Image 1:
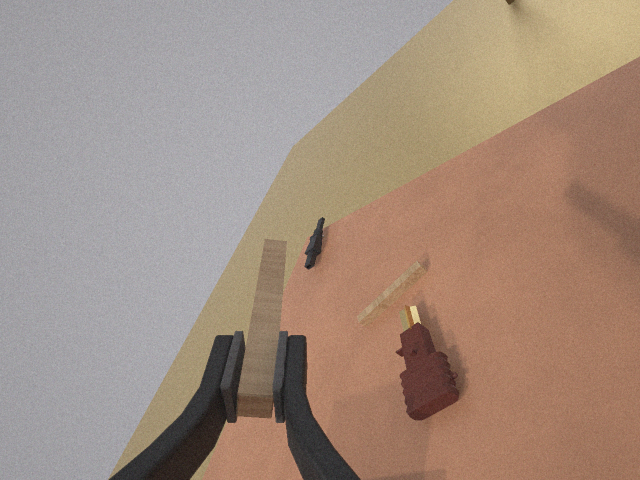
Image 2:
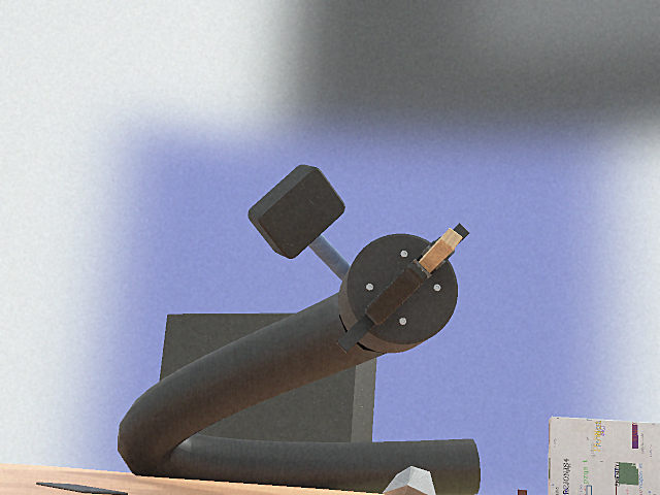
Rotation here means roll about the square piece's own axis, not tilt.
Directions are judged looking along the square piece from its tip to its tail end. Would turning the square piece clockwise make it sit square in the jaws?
Yes

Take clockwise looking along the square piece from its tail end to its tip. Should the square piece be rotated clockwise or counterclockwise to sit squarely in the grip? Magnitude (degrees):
Counterclockwise, 9°

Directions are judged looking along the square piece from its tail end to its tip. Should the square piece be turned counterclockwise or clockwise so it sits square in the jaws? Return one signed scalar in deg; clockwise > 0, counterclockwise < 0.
-9

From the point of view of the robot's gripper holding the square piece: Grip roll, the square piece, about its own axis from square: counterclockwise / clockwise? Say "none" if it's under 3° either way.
Clockwise
